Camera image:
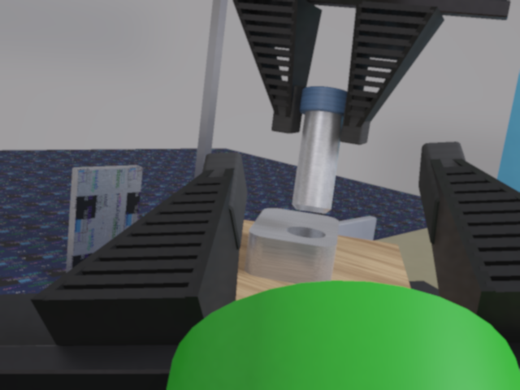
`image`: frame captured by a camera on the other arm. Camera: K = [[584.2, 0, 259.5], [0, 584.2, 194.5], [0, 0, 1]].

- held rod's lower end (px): (310, 211)
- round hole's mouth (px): (305, 232)
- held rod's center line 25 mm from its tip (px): (318, 153)
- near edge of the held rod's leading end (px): (310, 211)
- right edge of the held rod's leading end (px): (325, 213)
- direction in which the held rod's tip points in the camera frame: [-0.14, 0.99, -0.03]
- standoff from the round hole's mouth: 9.1 mm
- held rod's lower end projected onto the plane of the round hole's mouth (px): (307, 231)
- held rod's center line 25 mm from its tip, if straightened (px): (319, 153)
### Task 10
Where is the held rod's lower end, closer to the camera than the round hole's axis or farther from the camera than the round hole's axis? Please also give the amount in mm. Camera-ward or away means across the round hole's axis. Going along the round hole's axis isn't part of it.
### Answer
1.0 mm farther
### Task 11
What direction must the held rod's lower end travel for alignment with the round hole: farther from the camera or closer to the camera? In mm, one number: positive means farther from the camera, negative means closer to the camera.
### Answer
-1.0
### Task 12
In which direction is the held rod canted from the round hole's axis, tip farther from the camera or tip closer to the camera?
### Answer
closer
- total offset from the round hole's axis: 1.3 mm
